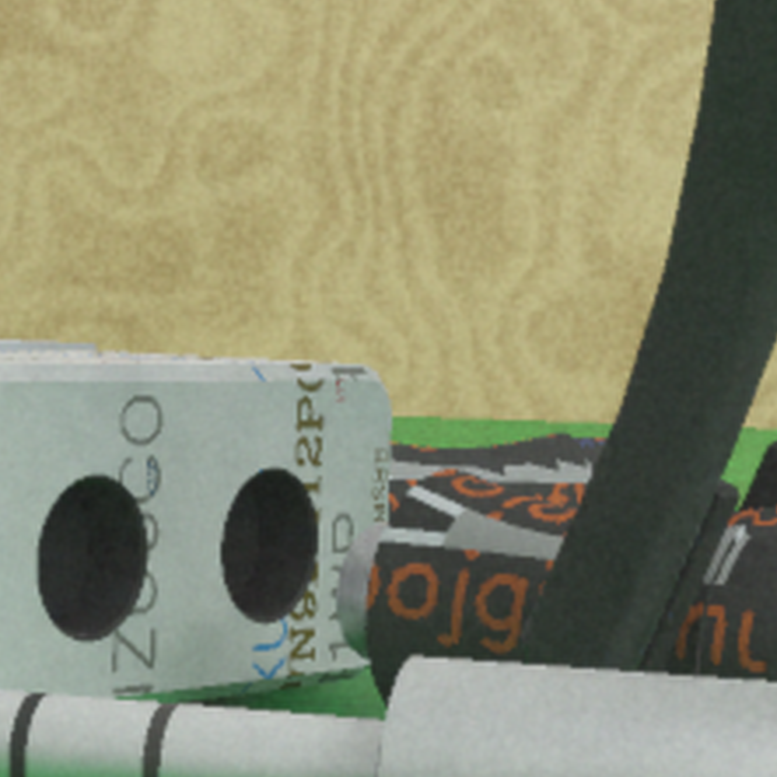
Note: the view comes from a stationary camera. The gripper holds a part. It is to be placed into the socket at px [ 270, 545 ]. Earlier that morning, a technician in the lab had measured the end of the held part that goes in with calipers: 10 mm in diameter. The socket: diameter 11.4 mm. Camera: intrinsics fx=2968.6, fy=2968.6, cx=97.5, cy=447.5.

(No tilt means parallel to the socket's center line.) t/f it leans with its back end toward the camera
false
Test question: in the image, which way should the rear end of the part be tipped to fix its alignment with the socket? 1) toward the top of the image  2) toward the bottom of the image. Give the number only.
1
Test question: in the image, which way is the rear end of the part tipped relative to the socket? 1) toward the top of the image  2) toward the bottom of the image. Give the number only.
2
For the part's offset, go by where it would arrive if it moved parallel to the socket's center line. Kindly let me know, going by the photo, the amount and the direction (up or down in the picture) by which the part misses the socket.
Down, 2.5 mm
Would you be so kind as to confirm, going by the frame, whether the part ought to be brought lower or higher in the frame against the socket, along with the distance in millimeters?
Higher, 2.5 mm
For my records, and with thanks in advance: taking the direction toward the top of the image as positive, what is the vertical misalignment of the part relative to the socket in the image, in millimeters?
-2.5 mm
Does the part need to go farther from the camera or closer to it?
Farther from the camera, by 9.0 mm.
